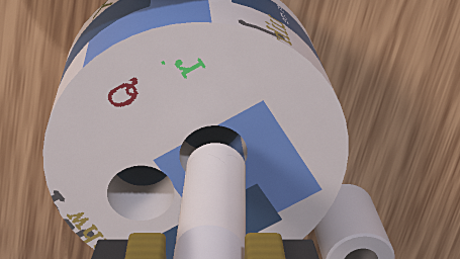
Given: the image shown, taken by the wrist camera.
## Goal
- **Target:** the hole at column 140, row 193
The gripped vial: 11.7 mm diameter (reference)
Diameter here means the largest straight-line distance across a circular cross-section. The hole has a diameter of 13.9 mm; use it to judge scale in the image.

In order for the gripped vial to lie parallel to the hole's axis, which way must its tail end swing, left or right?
right
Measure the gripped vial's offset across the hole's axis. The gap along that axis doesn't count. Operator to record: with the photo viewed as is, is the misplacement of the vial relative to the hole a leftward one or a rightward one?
Rightward
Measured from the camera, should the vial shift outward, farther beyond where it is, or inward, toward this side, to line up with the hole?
Outward
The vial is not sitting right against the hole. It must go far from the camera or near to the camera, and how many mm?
Far from the camera, by 8.6 mm.
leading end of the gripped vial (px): (216, 165)
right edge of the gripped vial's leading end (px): (242, 166)
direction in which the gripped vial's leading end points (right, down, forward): [0.06, -0.34, 0.94]
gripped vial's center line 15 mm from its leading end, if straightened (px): (222, 218)
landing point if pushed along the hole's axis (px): (215, 155)
